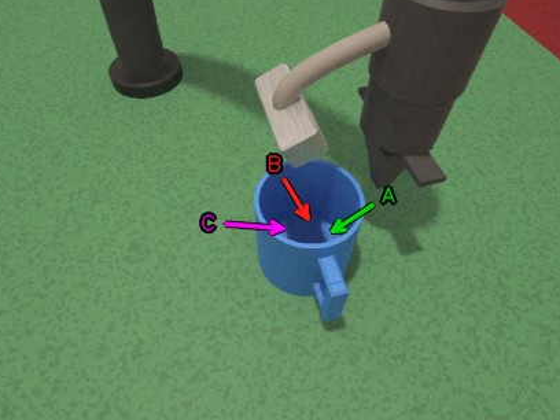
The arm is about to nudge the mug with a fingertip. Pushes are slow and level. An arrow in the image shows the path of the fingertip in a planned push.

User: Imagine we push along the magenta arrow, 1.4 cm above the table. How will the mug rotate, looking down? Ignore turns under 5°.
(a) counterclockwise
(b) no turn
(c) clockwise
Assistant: c
